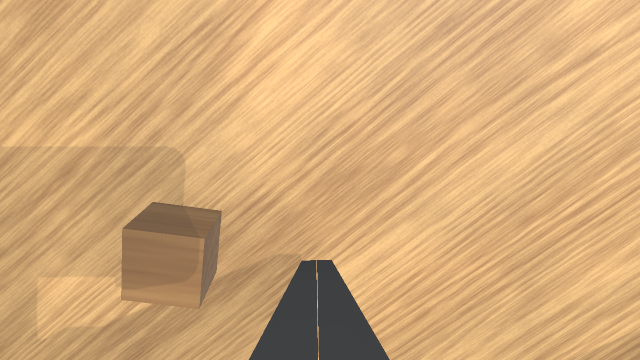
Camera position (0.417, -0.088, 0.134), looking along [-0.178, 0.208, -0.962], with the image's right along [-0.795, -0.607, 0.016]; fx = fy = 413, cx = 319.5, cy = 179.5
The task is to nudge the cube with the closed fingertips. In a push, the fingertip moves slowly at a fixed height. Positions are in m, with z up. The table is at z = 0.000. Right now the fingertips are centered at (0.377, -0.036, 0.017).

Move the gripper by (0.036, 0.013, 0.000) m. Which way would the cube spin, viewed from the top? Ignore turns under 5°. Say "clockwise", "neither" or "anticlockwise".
anticlockwise
